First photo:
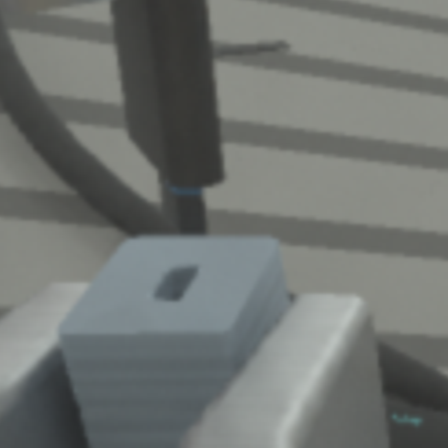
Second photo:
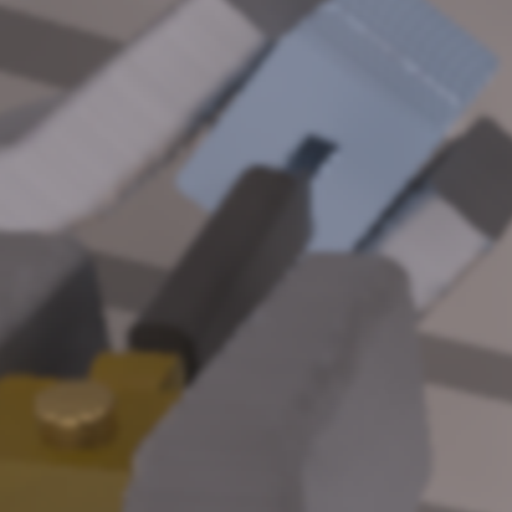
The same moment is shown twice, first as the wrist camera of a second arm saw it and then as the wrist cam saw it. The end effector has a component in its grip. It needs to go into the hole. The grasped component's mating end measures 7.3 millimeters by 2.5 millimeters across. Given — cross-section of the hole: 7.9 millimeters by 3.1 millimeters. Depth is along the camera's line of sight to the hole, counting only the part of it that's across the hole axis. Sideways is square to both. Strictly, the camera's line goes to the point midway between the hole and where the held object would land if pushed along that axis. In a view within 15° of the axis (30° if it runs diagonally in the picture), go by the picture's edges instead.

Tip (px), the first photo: (184,223)
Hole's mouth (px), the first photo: (174,282)
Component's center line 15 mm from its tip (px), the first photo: (167,85)
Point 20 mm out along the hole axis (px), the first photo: (132,100)
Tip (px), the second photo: (299,201)
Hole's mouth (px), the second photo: (303,164)
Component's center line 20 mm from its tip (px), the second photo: (226,314)
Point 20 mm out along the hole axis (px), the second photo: (216,254)
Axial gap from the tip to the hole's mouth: 0.6 cm
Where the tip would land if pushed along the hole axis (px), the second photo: (324,173)
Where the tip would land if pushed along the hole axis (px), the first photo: (196,279)
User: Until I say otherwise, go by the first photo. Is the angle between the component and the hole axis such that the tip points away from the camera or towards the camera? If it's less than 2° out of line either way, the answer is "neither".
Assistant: Away
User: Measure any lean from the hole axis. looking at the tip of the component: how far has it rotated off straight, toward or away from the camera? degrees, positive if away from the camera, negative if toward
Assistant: +3°
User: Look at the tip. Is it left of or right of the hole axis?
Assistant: Right
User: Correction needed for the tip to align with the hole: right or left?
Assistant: Left
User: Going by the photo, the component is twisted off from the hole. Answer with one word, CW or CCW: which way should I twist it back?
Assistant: CW
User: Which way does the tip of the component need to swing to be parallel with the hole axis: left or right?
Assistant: Right
